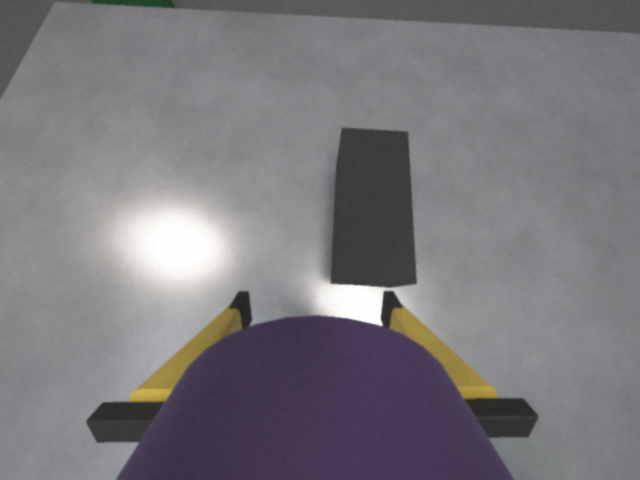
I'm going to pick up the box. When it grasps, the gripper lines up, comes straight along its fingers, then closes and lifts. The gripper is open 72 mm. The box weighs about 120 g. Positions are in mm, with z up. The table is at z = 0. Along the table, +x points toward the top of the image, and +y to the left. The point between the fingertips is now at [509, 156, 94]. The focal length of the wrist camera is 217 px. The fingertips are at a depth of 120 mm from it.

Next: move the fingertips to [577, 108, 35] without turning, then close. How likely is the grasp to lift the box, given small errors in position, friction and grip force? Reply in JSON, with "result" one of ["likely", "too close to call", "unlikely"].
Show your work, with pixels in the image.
Open fingertips: [329, 224] and [408, 225]
Their height above the table: 35 mm
Way in: clear.
The fingers overlap it by 35 mm from their tips.
Width at the pads: 61 mm
Once gripped, the pads press on it head-on.
Weight: about 120 g
Center of mass: [367, 211]
The pads can hold that.
Answer: {"result": "likely"}
